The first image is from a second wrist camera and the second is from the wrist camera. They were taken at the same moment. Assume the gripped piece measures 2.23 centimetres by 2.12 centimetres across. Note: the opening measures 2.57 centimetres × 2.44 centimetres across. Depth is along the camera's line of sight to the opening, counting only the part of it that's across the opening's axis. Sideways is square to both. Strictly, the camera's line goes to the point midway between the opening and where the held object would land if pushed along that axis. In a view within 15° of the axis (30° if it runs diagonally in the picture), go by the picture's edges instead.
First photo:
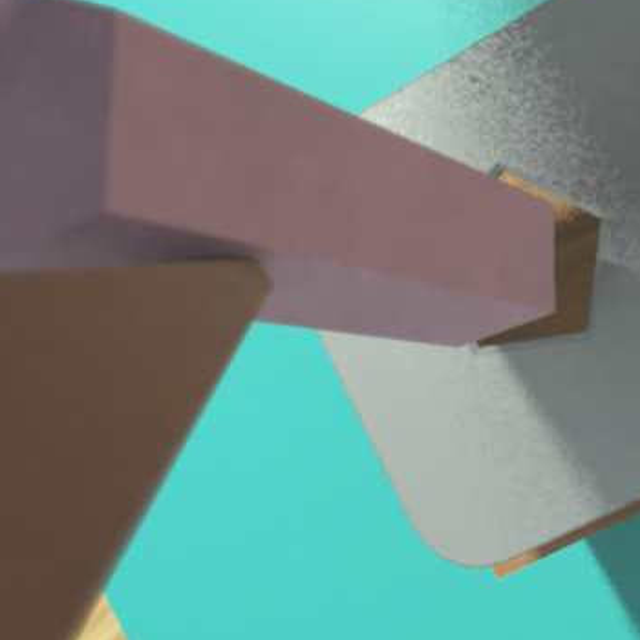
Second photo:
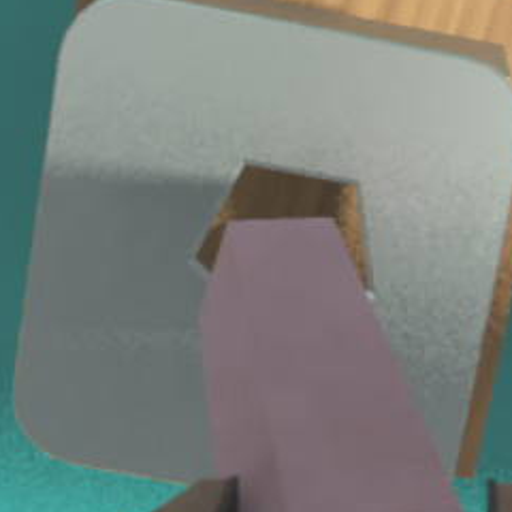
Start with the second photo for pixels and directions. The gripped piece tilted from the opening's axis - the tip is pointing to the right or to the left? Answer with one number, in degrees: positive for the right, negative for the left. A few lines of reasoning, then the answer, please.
Tip at (281, 287)
50 mm back along its center line: (322, 431)
If it were straight, that would be at (231, 423)
The difference has a component of 87.5 px to the right
At about 9.65 px/mm, that's 87.5 / 9.65 = 9.1 mm
Its rear end leans asin(9.1 / 50) = 10° that way, so its tip points to the left
Answer: -10

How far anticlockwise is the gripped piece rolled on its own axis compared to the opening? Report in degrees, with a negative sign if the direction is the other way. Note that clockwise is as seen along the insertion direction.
10

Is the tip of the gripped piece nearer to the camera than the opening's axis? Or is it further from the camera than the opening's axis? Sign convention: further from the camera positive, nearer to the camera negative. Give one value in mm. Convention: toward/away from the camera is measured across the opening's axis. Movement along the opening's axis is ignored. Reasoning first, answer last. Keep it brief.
The second photo: tip at (281, 287), opening at (285, 248)
The first photo: tip at (484, 260), opening at (516, 264)
Let g be the gap along the axis, d the offset away from the second photo's camera, and s the offset to the right in the second photo
s ≈ 1.4 mm
In the second photo it looks 5.0 mm out along the axis: 0.28 g + 0.96 d - 0.01 s = 5.0
In the first photo it looks 4.0 mm out along the axis: 0.26 g - 0.96 d + 0.08 s = 4.0
Solving: g = 16.5 mm, d = 0.4 mm
Answer: 0.4

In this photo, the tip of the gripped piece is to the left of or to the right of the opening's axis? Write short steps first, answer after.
Tip at (281, 287), opening at (285, 248)
Gap along the axis ≈ 16.7 mm
Pushed straight in, it lands at (293, 255)
Its miss has a component of 9.5 px to the right
Scale that way ≈ 6.96 px/mm
Offset = 9.5 / 6.96 = 1.4 mm
Answer: Right
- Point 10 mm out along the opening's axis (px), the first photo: (497, 268)
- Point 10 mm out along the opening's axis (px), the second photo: (278, 267)
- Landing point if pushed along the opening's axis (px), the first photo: (517, 253)

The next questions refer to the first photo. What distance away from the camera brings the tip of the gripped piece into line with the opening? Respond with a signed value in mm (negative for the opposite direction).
0.3

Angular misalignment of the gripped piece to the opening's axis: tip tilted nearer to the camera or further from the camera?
Nearer
